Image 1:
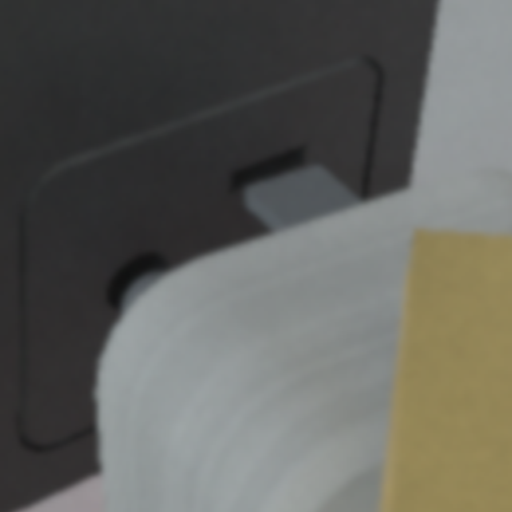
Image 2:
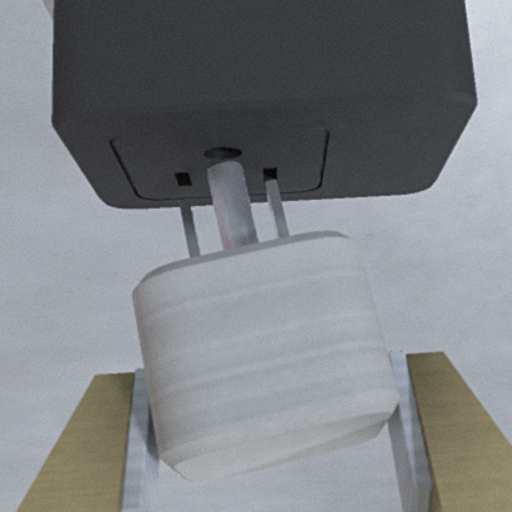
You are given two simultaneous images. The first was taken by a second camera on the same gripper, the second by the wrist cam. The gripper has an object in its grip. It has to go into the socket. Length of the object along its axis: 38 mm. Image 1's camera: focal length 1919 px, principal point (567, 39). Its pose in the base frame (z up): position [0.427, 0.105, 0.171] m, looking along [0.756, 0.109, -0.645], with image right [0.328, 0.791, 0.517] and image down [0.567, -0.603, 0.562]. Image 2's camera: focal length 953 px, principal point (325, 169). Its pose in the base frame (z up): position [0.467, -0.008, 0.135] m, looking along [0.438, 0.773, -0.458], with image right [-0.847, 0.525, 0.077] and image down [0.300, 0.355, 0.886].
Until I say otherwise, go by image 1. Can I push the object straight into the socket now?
No. Tilt the object's tail end 11 degrees farther from the camera, pivoting on its leading end. Then push it straight in.
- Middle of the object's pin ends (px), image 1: (220, 272)
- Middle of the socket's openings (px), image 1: (205, 254)
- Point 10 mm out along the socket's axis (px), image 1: (280, 333)
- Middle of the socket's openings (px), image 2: (225, 166)
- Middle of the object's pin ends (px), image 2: (226, 182)
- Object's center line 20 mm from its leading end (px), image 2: (255, 318)
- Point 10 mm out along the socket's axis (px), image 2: (227, 235)
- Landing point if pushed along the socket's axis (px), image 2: (225, 166)
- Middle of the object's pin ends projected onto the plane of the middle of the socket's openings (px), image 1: (203, 254)
